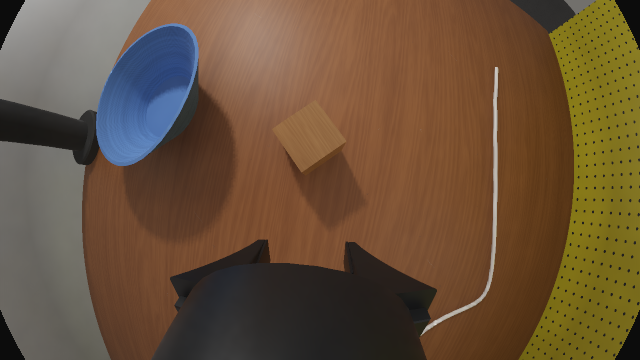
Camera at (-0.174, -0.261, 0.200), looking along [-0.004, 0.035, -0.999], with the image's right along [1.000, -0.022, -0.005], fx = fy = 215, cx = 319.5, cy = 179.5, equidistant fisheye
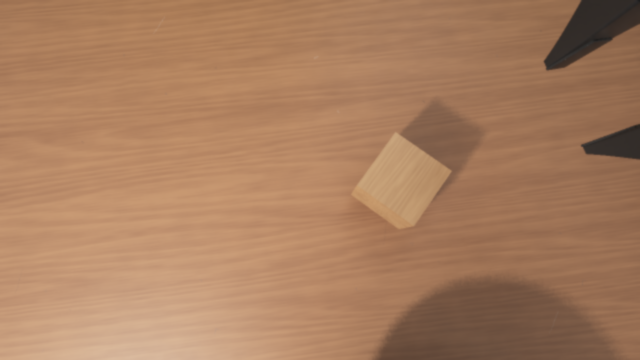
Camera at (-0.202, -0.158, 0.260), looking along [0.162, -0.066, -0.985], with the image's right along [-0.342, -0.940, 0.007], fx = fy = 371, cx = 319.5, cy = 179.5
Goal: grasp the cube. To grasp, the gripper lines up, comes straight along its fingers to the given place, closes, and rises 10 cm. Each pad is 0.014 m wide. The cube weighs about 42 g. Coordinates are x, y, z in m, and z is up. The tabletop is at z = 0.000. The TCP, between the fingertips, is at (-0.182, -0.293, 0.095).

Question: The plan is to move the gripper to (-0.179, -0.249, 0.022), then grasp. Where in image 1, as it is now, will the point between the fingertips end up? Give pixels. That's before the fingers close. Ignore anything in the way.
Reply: (314, 173)

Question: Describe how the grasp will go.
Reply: It slips out as the fingers close.

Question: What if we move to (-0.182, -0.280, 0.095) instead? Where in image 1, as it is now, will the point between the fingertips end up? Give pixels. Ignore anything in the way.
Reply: (305, 227)

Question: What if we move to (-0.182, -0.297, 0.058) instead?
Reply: (310, 242)
